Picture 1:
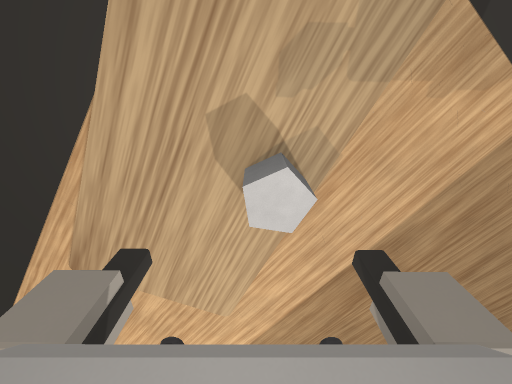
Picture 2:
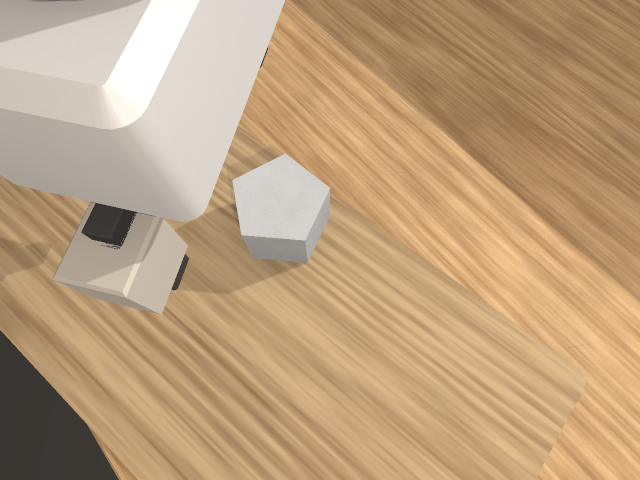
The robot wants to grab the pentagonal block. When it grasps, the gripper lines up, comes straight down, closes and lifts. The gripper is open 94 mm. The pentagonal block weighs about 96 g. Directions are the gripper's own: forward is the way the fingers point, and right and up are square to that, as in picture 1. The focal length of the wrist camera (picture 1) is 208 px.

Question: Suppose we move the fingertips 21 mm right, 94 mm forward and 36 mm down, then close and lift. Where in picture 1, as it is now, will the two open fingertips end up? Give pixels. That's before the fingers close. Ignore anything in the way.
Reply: [225, 215] and [324, 216]

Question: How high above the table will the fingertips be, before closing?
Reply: 24 mm

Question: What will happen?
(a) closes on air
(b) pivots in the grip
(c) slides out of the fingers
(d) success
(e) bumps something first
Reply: d
